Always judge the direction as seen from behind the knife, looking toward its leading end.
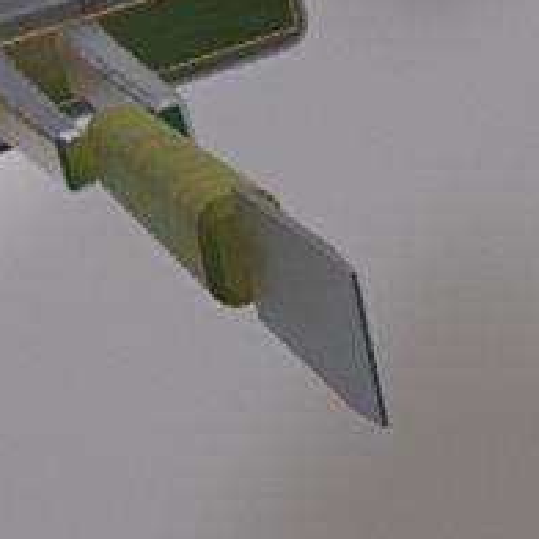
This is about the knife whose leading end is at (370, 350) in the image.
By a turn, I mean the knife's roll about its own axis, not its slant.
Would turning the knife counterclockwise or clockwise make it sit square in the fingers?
Clockwise
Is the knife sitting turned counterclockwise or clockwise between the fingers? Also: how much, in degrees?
Counterclockwise, 4°
